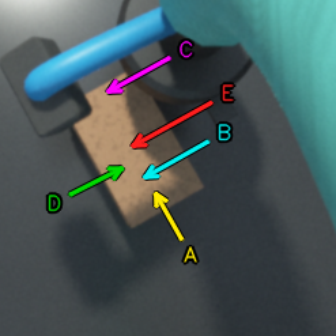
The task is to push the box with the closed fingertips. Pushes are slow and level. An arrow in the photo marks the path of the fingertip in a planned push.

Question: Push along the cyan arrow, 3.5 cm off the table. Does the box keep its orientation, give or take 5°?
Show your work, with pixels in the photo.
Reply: The push goes from (207, 141) to (145, 176).
In the photo, it goes mostly left.
The center of mass is at (130, 148).
The push's line passes below the center of mass.
Pushing left, below the center of mass, turns it clockwise.
Answer: No.
